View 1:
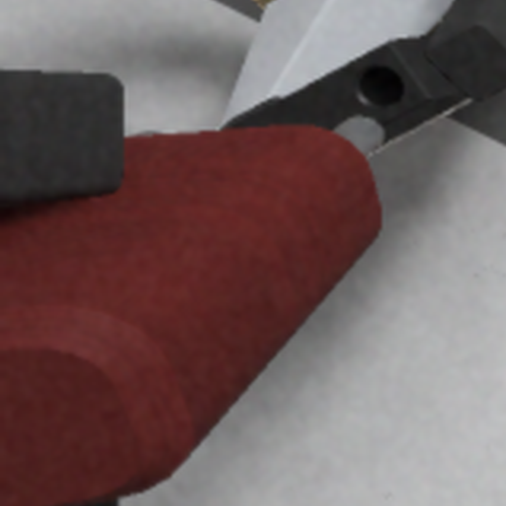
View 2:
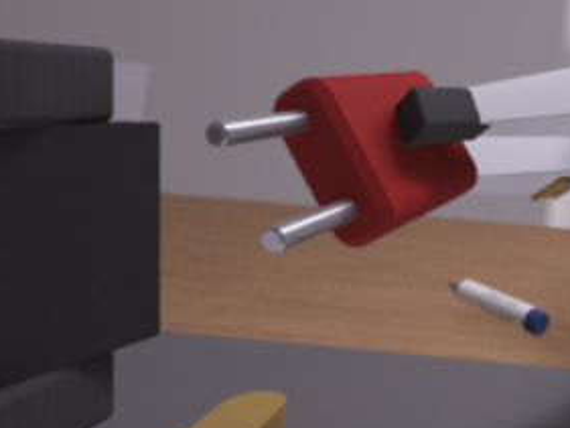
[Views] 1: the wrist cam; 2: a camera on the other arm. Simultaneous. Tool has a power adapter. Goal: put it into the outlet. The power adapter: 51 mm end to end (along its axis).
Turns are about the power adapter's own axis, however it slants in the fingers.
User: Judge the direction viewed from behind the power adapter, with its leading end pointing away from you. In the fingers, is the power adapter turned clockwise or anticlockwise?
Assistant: Anticlockwise

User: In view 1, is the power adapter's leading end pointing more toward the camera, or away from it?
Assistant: Away

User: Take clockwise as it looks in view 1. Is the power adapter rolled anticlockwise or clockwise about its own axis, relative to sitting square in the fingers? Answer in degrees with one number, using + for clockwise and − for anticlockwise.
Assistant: -5

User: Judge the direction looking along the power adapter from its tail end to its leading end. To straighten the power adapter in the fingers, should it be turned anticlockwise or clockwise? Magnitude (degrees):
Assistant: 5 degrees clockwise

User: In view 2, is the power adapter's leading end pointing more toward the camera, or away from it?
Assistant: Toward
